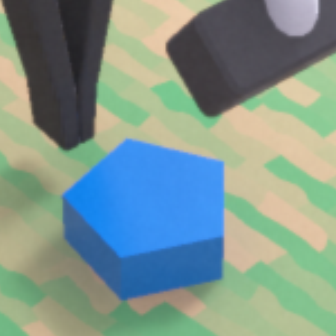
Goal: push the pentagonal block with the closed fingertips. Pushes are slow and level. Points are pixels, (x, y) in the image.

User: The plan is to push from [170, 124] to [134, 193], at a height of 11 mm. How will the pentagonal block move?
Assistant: It slides, and turns counterclockwise by about 15° (seen from above).

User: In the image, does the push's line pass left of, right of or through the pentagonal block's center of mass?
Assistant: Left of it

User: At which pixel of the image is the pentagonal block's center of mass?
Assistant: [151, 218]

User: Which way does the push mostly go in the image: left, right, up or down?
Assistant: down
